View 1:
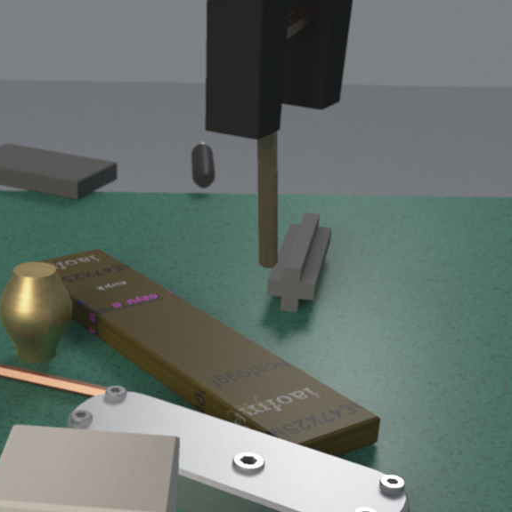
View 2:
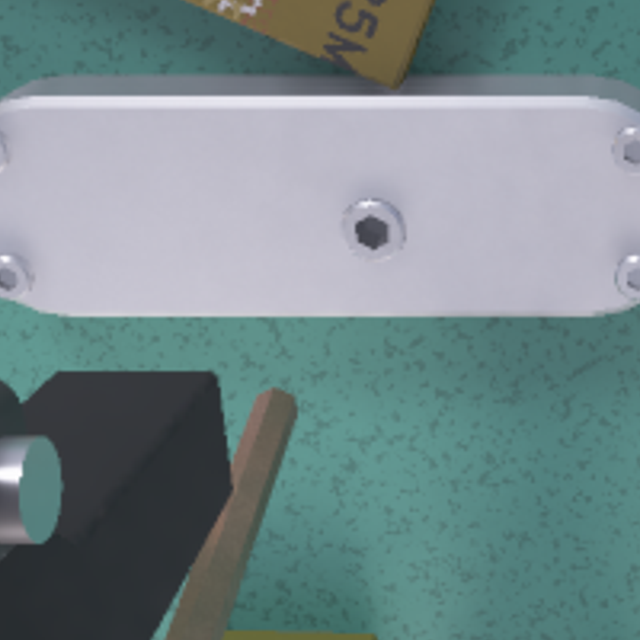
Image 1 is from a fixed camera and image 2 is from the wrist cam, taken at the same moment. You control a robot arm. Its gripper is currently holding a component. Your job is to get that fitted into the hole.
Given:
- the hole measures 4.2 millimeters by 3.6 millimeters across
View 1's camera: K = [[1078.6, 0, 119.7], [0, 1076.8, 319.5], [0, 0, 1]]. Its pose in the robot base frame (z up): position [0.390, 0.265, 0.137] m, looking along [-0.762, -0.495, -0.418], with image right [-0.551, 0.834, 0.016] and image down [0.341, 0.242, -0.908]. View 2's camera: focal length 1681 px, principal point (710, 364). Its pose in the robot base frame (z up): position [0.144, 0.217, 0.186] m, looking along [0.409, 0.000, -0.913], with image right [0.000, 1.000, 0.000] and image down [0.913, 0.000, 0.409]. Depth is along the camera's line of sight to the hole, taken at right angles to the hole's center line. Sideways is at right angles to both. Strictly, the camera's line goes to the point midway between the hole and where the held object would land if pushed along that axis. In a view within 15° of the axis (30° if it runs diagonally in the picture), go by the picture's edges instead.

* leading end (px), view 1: (268, 264)
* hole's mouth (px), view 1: (248, 460)
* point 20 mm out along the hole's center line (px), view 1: (255, 379)
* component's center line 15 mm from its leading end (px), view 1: (267, 197)
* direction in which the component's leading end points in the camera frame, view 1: [0.08, 0.83, 0.55]
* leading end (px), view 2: (278, 403)
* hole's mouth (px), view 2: (372, 232)
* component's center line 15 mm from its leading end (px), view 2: (237, 516)
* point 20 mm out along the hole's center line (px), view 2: (335, 300)
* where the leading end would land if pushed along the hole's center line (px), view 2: (376, 224)
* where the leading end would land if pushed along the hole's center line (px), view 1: (252, 458)

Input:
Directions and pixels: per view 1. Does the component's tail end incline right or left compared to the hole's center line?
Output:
left

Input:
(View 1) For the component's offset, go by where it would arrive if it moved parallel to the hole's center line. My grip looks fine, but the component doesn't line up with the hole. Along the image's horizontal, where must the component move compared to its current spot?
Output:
To the left of it.

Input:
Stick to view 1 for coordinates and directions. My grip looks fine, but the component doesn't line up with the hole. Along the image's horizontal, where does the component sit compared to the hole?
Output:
To the right of it.

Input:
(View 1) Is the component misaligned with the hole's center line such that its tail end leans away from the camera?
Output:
no

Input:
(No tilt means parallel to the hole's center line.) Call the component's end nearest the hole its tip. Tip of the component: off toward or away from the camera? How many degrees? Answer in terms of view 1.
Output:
Away, 10°

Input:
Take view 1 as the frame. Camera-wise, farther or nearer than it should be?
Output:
Farther

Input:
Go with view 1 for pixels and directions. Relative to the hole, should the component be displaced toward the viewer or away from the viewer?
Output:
Toward the viewer

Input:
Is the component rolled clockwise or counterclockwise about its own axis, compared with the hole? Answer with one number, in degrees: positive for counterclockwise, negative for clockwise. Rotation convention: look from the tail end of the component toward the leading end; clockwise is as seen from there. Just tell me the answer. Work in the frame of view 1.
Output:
0

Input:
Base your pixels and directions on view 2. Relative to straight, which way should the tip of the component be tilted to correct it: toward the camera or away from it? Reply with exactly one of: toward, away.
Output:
away
